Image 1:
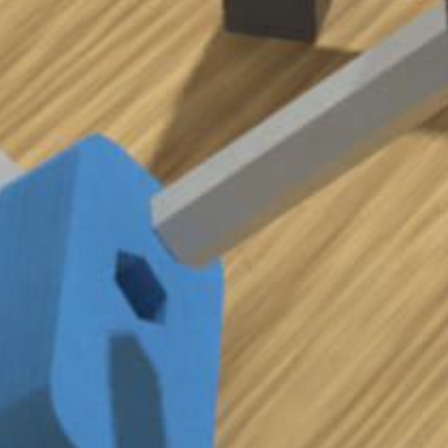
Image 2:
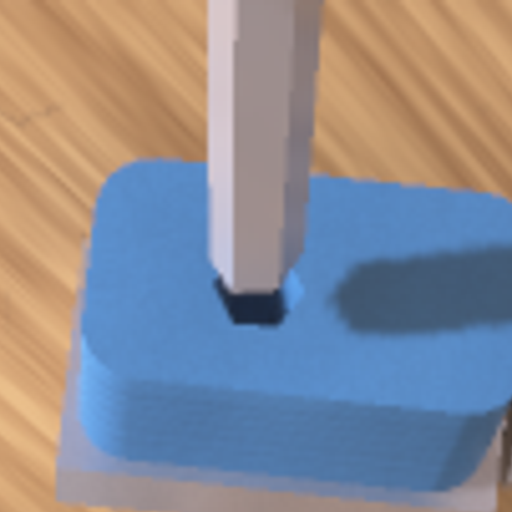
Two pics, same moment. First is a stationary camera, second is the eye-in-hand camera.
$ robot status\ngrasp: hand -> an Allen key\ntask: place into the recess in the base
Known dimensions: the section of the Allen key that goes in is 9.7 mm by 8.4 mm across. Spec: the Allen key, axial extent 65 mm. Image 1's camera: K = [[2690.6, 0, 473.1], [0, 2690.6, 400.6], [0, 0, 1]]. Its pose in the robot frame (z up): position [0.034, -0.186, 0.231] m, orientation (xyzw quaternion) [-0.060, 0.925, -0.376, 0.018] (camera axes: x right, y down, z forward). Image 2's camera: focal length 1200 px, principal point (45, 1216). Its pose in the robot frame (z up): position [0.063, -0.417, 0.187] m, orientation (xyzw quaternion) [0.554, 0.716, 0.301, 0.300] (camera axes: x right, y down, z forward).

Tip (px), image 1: (171, 237)
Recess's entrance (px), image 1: (141, 287)
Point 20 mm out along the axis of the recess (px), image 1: (280, 209)
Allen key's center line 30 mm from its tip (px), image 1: (386, 92)
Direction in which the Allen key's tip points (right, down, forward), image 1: [-0.81, 0.51, 0.30]
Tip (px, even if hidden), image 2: (256, 259)
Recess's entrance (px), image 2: (258, 287)
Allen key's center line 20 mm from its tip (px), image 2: (263, 61)
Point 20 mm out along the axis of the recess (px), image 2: (295, 110)
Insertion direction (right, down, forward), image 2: [0.00, 0.07, 1.00]
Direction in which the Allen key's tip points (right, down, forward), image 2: [0.14, 0.09, 0.99]
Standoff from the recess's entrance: 7.0 mm
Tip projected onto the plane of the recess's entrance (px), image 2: (245, 313)
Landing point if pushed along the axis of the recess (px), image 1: (123, 264)

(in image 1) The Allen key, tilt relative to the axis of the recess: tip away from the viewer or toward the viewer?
Toward

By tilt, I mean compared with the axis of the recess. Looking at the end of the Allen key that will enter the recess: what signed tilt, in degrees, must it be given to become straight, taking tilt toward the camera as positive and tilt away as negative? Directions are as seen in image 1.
-7°

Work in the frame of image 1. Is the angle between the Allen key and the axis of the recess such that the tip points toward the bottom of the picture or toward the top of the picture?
Down

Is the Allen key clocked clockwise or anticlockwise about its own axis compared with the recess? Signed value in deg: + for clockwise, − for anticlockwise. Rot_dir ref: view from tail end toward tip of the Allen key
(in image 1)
-4
